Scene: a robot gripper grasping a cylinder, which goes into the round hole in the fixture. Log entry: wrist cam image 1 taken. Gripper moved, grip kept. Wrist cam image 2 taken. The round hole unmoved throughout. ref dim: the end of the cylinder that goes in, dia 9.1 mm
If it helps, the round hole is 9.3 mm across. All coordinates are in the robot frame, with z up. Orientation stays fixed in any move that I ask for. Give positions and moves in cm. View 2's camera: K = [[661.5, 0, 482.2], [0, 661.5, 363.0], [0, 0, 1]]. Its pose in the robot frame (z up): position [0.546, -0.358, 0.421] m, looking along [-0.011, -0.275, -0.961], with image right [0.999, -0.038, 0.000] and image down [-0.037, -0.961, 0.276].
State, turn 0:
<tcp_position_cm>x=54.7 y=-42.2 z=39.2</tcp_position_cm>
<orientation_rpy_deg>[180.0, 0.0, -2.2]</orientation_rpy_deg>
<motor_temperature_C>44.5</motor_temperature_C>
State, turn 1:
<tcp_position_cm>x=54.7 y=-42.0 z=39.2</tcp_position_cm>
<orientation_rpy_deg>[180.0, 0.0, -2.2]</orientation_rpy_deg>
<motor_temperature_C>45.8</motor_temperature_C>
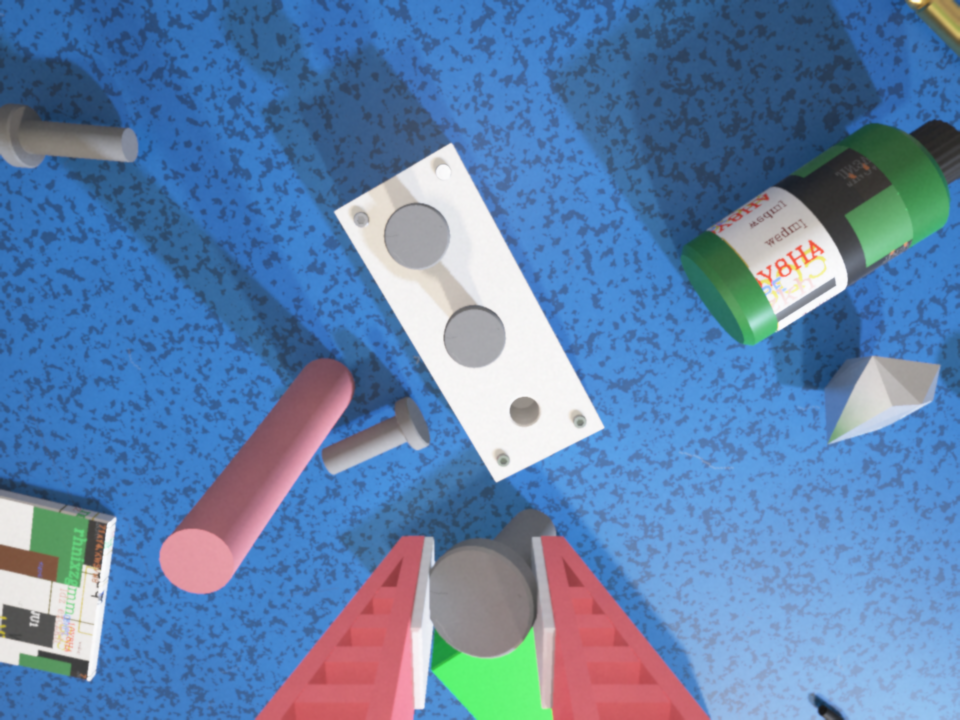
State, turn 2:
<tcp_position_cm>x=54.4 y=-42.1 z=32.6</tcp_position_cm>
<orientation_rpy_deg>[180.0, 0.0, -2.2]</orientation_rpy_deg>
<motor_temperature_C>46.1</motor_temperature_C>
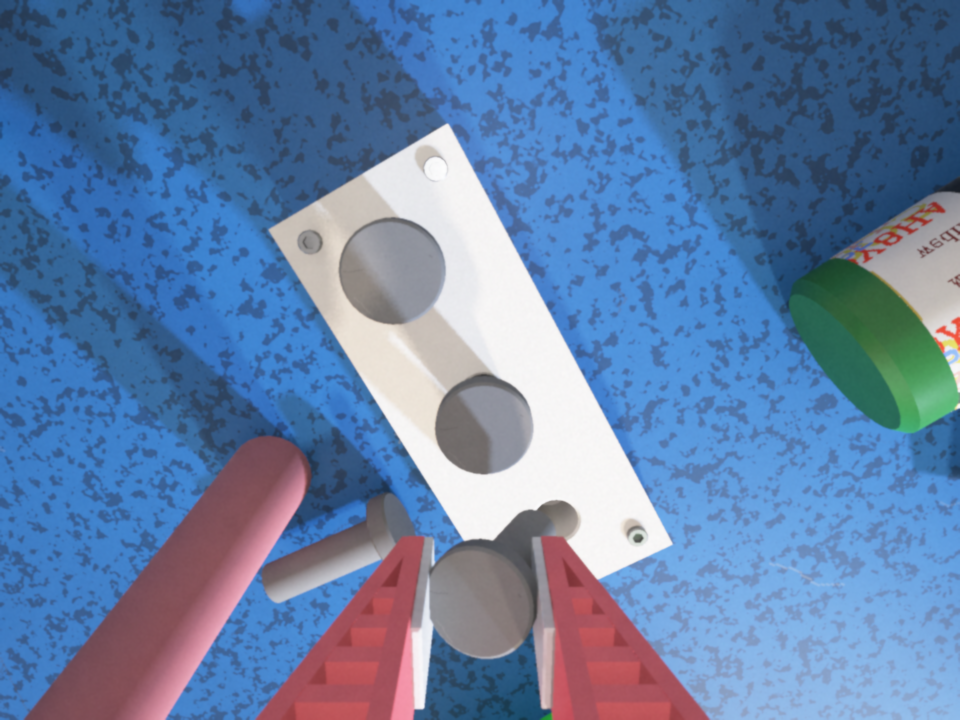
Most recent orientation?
[180.0, 0.0, -2.2]
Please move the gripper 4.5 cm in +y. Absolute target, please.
x=54.4 y=-37.6 z=32.6
